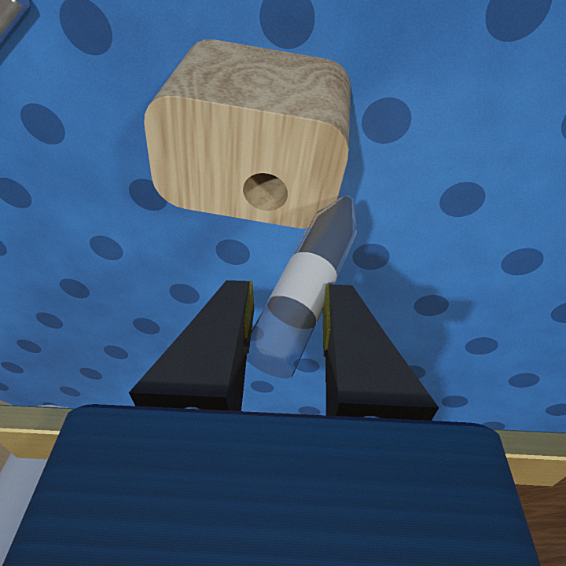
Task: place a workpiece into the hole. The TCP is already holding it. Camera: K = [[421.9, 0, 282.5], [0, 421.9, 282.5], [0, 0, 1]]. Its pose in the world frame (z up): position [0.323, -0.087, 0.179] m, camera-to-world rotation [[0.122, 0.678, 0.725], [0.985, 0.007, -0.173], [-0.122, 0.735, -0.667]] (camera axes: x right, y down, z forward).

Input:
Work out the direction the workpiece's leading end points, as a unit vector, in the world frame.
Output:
[-0.08, 0.30, -0.95]

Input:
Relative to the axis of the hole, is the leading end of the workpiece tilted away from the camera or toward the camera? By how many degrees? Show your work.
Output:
If it were straight, the workpiece would be seen about 36° from end-on
It's seen about 44° from end-on
Its rear end leans 44 - 36 = 8° away from the camera, so its leading end points toward the camera
Final answer: Toward, 8 deg

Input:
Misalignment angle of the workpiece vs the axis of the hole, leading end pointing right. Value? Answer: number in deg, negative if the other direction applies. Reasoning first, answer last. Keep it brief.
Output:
Leading end at [347, 199]
50 mm back along its center line: [293, 309]
If it were straight, that would be at [344, 307]
The difference has a component of 48.5 px left
At about 3.51 px/mm, that's 48.5 / 3.51 = 13.8 mm
Its rear end leans asin(13.8 / 50) = 16° that way, so its leading end points right
Final answer: 16

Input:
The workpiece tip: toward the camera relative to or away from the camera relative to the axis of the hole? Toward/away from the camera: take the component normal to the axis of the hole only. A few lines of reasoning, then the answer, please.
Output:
Leading end at [347, 199], hole at [265, 192]
Gap along the axis ≈ 2.7 mm
Pushed straight in, it lands at [348, 194]
Its miss has a component of 9.4 px toward the camera
Scale that way ≈ 2.27 px/mm
Offset = 9.4 / 2.27 = 4.1 mm
Final answer: Toward

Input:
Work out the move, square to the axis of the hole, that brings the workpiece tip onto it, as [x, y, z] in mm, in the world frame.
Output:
[-2.0, -30.2, 0.0]

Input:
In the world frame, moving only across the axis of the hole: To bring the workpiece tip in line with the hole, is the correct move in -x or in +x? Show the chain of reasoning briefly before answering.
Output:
Move right ≈ -30.0 mm, along [0.20, 0.98, 0.00]
Move away from the camera ≈ 4.1 mm, along [0.98, -0.20, 0.00]
x: -30.0 × 0.2 + 4.1 × 0.98 = -2.0 mm
Final answer: -x

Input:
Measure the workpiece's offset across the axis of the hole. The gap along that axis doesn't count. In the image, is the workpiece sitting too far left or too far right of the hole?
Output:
Right
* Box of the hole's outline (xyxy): [243, 173, 287, 210]
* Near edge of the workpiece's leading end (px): [348, 195]
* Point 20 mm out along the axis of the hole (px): [256, 227]
